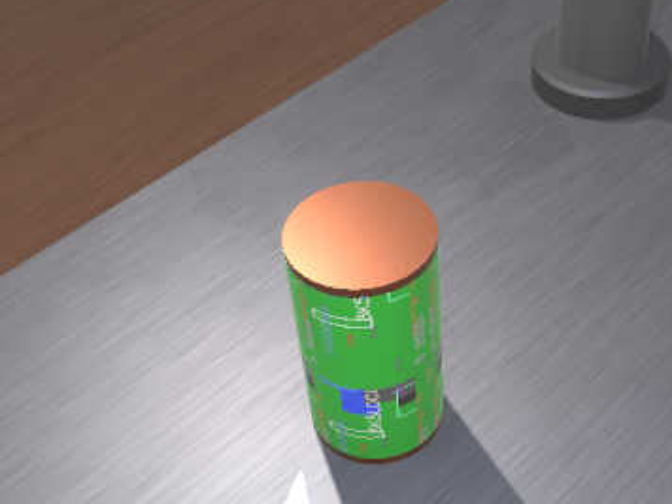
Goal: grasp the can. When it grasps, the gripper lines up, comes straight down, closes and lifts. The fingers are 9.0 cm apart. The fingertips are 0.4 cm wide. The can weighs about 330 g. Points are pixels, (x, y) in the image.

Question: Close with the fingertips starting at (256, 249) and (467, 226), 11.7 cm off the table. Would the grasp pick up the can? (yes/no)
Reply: yes
